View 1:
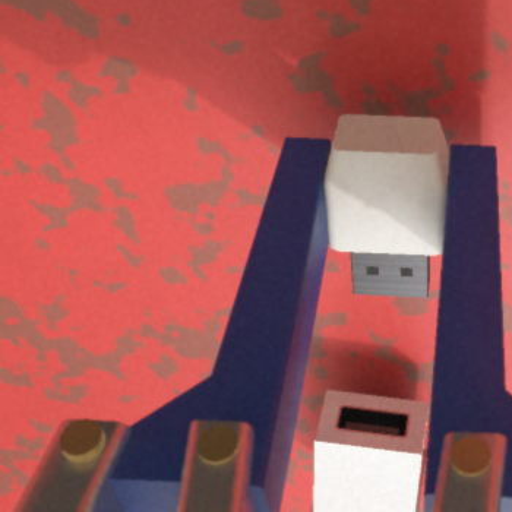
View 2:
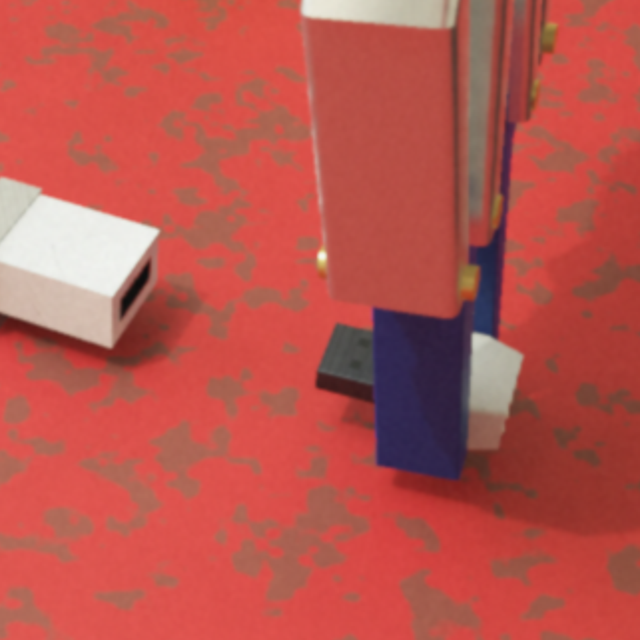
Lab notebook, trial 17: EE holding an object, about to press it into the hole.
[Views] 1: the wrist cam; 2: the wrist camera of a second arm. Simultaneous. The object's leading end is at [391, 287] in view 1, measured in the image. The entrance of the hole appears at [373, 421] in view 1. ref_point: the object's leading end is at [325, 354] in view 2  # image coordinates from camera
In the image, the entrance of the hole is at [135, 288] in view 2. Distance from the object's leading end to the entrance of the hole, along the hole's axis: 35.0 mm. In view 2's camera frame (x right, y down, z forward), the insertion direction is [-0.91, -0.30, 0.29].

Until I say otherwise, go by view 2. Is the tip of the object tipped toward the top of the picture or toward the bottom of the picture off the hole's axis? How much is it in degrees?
3.3 degrees down
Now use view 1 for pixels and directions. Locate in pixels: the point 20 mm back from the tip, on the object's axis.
[388, 191]
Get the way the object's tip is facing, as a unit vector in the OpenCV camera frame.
[-0.03, 0.78, 0.63]
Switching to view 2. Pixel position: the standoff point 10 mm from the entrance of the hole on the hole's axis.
[188, 305]
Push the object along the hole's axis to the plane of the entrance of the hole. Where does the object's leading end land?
[131, 294]
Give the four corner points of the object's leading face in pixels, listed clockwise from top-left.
[335, 320], [333, 340], [314, 389], [316, 369]
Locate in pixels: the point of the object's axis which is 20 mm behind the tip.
[445, 384]
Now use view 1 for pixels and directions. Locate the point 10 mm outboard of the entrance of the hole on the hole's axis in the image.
[375, 386]
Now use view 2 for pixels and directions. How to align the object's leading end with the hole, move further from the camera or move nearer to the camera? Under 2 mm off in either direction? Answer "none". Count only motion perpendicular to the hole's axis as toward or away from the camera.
none
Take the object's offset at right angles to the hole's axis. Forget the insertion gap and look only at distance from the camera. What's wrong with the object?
Too close to the camera.
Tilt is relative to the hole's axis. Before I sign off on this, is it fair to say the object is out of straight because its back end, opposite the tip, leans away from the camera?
Yes
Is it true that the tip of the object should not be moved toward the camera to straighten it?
Yes
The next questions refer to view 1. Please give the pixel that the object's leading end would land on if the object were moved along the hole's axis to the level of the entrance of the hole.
[381, 422]
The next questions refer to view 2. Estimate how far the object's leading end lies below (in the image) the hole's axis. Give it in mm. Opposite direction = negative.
1
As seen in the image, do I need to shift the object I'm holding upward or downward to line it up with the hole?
upward
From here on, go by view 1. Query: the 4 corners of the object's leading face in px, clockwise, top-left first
[356, 275], [430, 278], [428, 298], [352, 295]
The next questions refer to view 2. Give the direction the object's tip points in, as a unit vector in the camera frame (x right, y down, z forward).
[-0.94, -0.25, 0.25]
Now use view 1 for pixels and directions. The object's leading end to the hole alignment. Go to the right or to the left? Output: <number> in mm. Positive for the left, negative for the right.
1
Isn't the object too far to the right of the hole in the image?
Yes
